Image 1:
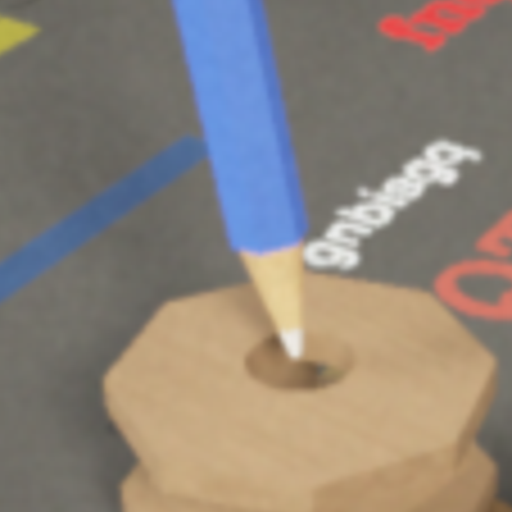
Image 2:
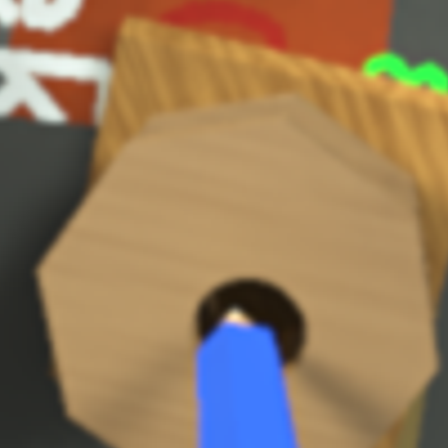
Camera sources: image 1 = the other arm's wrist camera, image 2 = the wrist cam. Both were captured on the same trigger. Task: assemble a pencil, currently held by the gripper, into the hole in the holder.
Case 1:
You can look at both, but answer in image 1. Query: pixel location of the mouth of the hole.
[300, 360]

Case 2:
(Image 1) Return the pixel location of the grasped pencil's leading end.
[296, 355]

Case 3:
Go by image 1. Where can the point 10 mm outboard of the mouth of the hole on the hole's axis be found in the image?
[295, 293]

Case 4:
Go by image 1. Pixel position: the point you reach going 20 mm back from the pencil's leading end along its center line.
[264, 211]

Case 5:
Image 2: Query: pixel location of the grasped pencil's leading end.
[234, 316]

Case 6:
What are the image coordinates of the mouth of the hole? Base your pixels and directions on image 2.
[248, 334]

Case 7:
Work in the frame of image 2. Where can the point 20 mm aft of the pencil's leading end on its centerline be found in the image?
[240, 371]

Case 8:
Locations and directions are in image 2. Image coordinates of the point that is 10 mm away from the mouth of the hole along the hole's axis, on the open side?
[240, 360]

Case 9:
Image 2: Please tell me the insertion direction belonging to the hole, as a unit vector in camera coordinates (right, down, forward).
[0.14, -0.24, 0.96]

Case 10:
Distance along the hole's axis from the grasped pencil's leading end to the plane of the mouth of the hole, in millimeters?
3 mm

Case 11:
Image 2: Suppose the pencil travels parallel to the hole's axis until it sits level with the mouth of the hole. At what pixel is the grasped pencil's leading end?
[236, 308]

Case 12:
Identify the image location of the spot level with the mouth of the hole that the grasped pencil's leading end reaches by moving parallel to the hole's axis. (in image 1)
[297, 375]

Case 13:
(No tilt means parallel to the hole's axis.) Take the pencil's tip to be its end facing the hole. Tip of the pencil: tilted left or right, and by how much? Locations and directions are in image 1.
Right by 7°

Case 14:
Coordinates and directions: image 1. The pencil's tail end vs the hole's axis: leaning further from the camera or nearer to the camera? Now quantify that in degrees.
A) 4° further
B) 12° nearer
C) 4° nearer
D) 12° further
A

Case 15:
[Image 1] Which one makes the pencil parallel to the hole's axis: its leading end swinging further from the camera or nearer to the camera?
Further

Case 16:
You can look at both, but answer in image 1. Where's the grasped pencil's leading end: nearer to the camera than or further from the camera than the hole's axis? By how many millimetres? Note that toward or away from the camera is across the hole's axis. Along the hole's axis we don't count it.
4 mm nearer

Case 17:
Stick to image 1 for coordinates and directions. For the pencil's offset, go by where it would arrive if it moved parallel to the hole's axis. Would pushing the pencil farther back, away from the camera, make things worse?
No

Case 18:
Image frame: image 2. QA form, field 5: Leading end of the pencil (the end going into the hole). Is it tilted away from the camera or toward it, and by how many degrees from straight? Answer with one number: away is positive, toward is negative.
3°

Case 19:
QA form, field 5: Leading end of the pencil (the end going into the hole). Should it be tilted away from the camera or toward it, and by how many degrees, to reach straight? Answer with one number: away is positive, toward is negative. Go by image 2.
-3°
